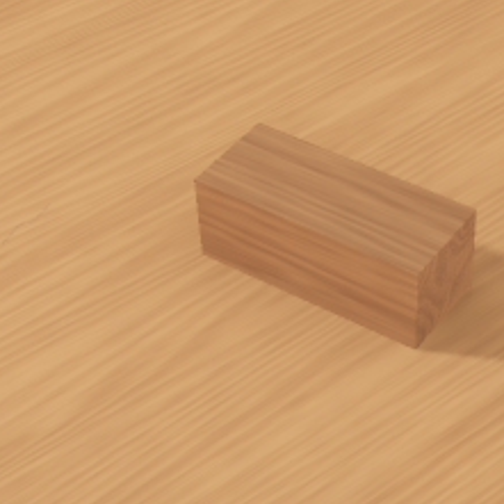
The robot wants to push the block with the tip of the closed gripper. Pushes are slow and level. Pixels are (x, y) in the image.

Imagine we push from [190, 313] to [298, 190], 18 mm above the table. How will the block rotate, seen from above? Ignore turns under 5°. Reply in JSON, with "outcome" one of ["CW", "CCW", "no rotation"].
{"outcome": "CW"}
